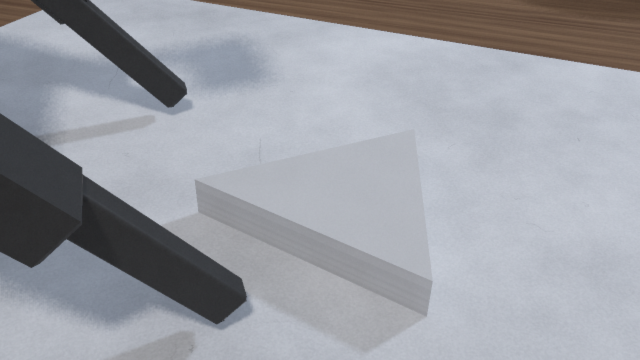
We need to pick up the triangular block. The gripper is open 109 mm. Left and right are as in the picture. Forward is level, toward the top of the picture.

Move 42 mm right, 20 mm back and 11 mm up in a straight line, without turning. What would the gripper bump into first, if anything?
Nothing
